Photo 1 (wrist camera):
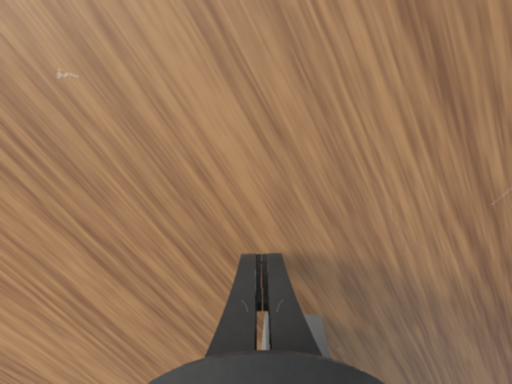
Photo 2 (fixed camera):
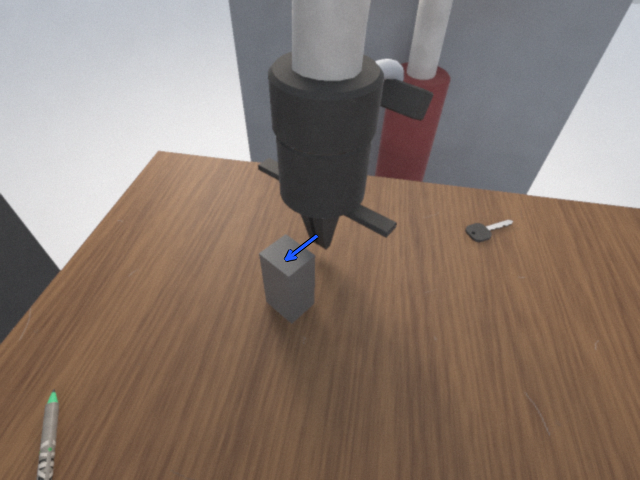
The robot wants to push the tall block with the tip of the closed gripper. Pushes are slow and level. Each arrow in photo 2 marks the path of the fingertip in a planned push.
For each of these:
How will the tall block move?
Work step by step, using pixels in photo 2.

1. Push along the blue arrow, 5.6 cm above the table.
Center of mass: (288, 280)
Path: (316, 236) to (286, 259)
The push is 5.6 cm up, and the edge of the base is 1.3 cm past the center of mass.
Tipping takes table friction over about 0.2, and most tables have more.
Answer: It starts to tip over.
